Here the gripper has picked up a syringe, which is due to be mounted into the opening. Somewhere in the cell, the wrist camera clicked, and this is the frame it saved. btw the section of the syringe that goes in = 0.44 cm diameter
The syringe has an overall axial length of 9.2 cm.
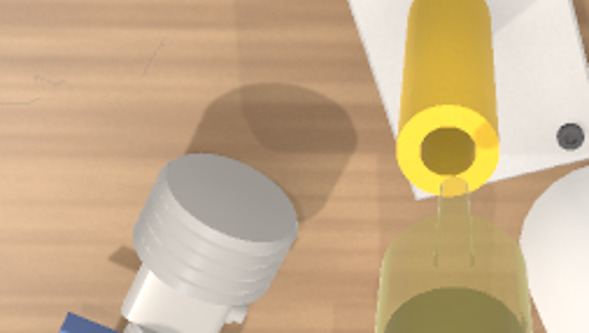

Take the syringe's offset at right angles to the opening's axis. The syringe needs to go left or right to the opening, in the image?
Left
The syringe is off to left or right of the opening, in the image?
Right
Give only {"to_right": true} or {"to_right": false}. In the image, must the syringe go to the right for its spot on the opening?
{"to_right": false}
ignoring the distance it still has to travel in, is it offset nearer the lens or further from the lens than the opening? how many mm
further from the lens, 2 mm
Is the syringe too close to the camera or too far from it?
Too far
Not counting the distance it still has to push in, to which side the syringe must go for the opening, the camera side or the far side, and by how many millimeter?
To the camera side, 2 mm.
